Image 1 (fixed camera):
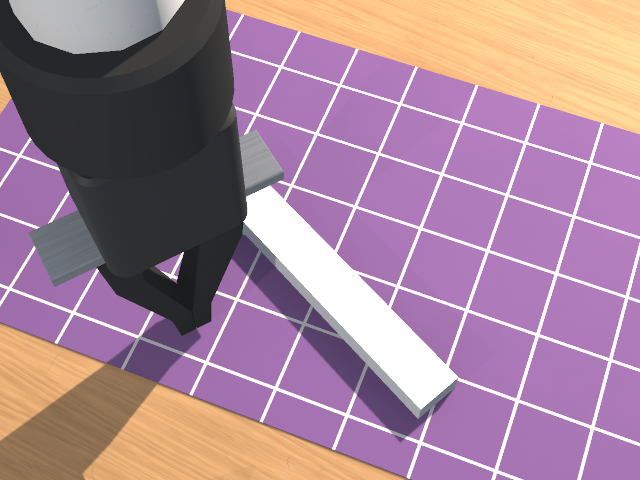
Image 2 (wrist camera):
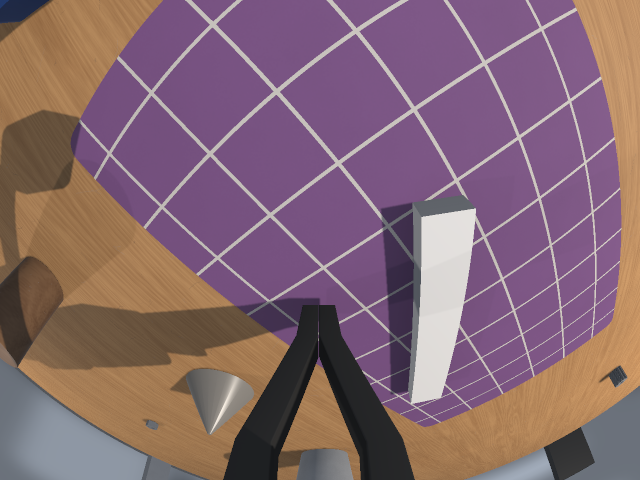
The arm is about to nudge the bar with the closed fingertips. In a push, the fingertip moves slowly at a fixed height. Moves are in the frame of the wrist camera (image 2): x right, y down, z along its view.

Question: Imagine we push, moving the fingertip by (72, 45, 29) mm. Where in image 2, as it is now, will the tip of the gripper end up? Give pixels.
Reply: (431, 368)

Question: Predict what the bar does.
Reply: It slides, and turns counterclockwise by about 15° (seen from above).
